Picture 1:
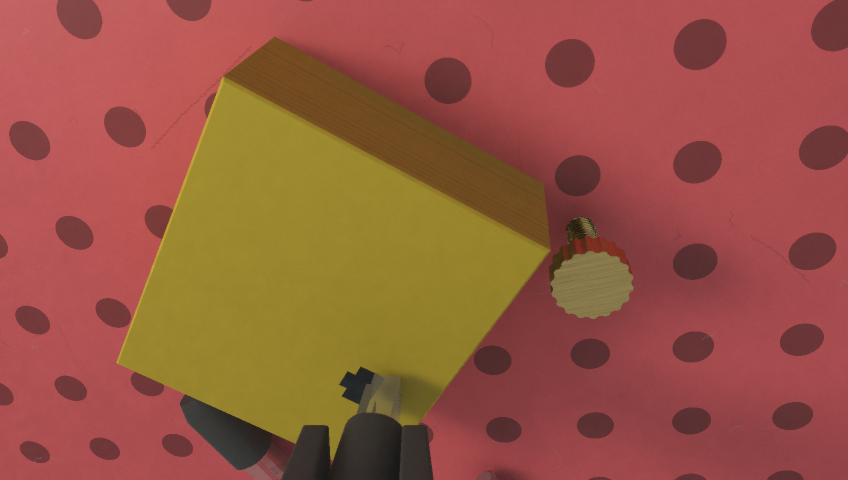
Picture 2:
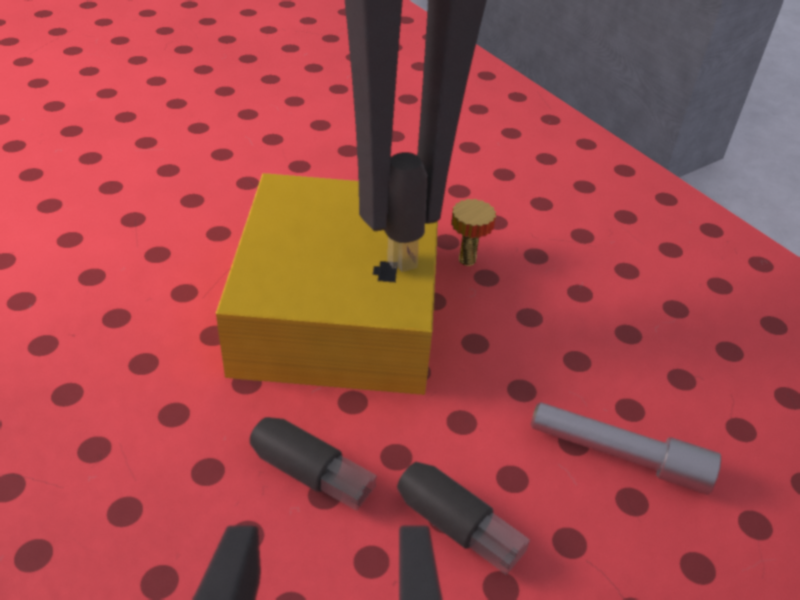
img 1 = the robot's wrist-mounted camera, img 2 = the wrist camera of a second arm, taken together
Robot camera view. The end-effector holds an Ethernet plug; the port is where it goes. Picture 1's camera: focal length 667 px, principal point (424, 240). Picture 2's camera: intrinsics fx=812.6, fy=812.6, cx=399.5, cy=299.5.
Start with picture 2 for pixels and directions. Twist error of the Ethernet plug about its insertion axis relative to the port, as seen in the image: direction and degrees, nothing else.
counterclockwise 29°

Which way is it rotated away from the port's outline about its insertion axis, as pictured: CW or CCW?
CCW

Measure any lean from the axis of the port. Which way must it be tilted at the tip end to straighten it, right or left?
left

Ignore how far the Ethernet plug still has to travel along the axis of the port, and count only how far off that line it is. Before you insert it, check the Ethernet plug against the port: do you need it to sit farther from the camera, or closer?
Closer

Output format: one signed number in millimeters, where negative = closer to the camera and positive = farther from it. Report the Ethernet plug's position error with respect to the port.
4

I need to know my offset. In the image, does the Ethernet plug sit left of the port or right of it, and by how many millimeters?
Right of it, 6 mm

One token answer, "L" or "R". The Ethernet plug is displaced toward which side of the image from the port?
R
